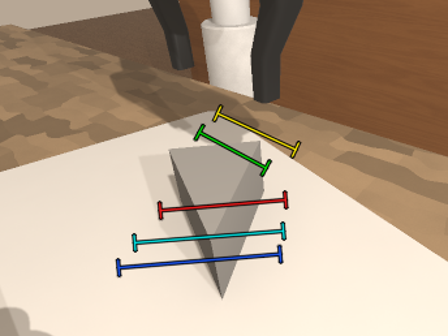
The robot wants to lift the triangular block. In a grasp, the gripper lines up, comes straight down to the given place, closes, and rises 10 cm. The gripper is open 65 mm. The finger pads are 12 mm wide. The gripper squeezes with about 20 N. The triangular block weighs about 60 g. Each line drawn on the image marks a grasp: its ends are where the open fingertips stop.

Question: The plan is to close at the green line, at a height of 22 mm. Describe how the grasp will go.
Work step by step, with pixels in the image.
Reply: Open fingertips: (199, 132) and (265, 168)
Way in: clear.
The fingers overlap it by 13 mm from their tips.
They only catch its edge, so the first finger pushes it aside.
Answer: A finger catches its edge, and pushes it aside.
